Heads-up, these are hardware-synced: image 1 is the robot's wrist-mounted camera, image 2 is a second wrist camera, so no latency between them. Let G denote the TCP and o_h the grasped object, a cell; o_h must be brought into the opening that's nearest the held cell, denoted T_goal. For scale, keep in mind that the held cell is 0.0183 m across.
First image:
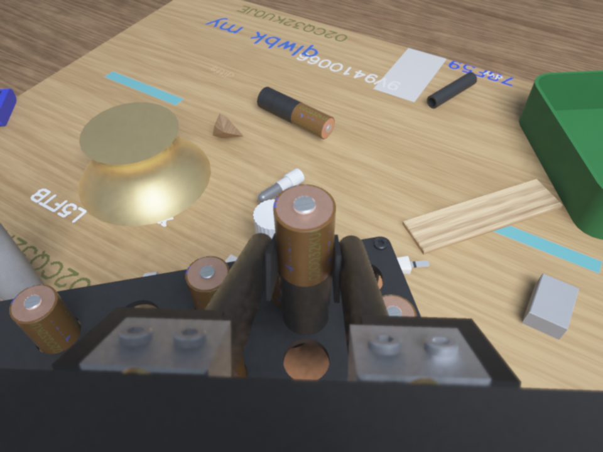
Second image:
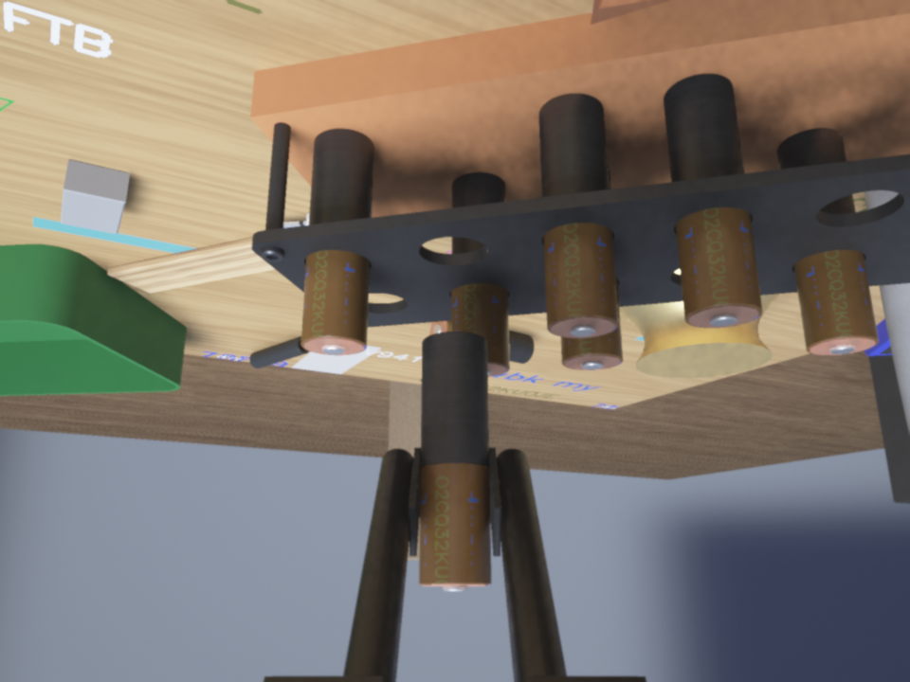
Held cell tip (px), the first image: (305, 314)
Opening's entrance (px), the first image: (306, 359)
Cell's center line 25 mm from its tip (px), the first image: (305, 280)
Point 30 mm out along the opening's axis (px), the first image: (306, 324)
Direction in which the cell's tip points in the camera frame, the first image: [0.01, 0.62, 0.78]
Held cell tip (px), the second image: (454, 341)
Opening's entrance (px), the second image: (453, 251)
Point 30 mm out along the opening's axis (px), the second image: (453, 354)
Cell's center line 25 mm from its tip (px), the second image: (454, 429)
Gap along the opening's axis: 23.8 mm
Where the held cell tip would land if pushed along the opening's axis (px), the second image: (454, 263)
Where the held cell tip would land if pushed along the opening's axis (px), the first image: (306, 342)

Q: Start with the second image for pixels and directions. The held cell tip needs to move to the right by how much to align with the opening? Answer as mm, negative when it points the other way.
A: -0.4

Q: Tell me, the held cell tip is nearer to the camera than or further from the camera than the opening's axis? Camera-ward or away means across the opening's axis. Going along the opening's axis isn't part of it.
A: Further

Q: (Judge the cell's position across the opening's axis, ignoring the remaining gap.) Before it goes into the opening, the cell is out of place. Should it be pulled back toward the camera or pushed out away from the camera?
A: Pulled back

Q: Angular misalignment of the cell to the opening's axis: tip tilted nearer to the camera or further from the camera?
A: Further

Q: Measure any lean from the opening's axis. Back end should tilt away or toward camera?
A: away
